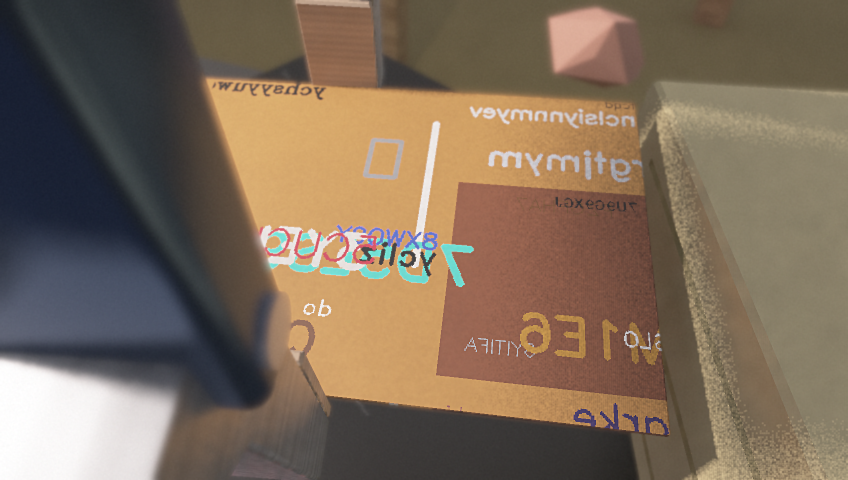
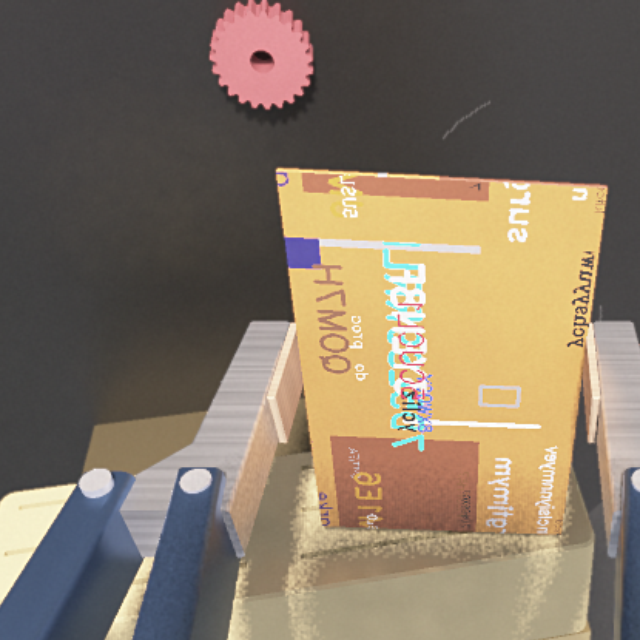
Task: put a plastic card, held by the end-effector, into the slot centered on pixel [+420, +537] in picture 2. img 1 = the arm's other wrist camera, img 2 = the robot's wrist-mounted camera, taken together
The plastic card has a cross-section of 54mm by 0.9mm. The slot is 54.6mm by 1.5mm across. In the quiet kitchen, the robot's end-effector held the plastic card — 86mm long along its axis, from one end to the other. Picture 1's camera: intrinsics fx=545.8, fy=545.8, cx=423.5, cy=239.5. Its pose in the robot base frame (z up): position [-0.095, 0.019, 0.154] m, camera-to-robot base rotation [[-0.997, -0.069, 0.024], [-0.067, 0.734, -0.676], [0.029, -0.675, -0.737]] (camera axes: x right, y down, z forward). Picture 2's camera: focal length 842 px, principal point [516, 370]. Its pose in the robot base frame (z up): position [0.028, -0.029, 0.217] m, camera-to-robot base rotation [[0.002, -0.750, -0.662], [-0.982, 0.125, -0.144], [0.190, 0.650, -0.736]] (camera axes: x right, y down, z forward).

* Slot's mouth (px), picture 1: [691, 284]
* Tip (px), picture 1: [649, 240]
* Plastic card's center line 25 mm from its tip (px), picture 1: [473, 226]
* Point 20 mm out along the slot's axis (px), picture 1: [548, 275]
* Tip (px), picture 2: [442, 529]
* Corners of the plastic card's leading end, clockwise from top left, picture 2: [328, 523], [554, 532], [555, 535], [328, 526]
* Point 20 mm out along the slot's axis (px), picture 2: [413, 480]
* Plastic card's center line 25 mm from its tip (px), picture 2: [442, 449]
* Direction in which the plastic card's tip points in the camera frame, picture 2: [-0.06, 0.79, 0.62]
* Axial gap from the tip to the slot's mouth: 5.9 mm
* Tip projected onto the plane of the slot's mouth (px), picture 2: [443, 545]
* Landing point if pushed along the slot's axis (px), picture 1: [691, 243]
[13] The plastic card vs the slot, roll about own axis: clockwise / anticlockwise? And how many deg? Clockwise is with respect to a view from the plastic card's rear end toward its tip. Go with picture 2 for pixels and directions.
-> 11° clockwise
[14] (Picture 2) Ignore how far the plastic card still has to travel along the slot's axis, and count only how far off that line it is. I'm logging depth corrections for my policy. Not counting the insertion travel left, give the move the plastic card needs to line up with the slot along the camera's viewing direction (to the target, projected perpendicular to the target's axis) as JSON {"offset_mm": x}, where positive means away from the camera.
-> {"offset_mm": 3.1}
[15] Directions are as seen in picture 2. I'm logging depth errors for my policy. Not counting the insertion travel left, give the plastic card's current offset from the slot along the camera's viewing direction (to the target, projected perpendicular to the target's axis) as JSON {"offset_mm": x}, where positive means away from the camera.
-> {"offset_mm": -3.1}
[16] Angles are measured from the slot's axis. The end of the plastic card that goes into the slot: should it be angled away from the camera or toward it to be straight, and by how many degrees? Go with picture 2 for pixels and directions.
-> Away from the camera, 3°
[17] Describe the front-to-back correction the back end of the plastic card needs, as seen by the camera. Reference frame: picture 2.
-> Leaning toward the camera
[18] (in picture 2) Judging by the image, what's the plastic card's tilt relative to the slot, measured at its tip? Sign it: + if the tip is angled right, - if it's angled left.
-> -4°
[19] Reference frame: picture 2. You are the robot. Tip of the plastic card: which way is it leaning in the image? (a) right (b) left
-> b
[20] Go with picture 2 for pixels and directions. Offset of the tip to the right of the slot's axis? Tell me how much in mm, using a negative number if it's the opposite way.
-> +5.1
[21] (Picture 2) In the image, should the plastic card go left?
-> Yes
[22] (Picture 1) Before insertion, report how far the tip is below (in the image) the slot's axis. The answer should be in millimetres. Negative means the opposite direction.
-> -5.8
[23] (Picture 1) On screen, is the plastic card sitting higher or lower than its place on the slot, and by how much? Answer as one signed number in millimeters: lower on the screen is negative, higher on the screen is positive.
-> +5.8 mm
